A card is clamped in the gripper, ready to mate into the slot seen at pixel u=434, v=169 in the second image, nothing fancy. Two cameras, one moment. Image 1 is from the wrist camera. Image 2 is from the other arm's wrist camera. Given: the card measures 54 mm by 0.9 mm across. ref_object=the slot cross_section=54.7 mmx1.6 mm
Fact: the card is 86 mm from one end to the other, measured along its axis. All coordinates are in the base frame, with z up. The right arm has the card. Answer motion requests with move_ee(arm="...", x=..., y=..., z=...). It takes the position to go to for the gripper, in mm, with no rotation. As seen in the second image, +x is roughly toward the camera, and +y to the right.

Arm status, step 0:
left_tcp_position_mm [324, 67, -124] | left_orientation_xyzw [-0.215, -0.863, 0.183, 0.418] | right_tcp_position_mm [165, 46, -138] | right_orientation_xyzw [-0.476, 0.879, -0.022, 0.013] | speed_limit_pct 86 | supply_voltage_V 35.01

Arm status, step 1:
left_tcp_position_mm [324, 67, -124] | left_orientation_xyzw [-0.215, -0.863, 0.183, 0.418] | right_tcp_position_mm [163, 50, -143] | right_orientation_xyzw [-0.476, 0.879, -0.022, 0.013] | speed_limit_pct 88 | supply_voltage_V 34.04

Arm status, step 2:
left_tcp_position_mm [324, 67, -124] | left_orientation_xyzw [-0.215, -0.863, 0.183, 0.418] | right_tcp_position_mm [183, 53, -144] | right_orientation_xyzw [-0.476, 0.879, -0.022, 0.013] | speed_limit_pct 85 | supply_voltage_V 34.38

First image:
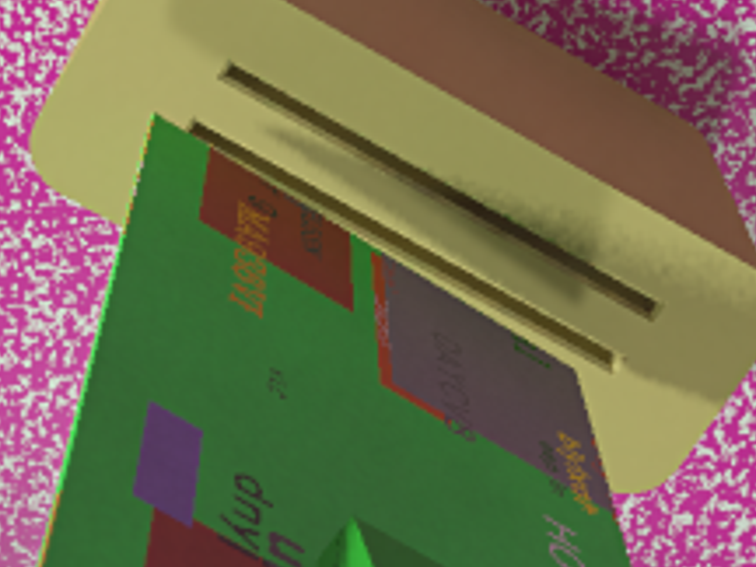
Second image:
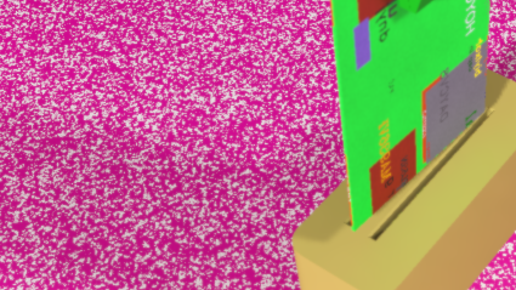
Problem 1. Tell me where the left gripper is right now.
[324, 67, -124]

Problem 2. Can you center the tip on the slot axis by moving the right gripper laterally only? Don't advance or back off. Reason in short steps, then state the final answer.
Now at [183, 53, -144]
Move by [-4, 3, 0]
x: 183 - 4 = 179
y: 53 + 3 = 56
z: -144 + 0 = -144
Answer: move_ee(arm="right", x=179, y=56, z=-144)

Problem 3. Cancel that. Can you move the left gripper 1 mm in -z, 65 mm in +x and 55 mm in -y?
move_ee(arm="left", x=389, y=12, z=-125)
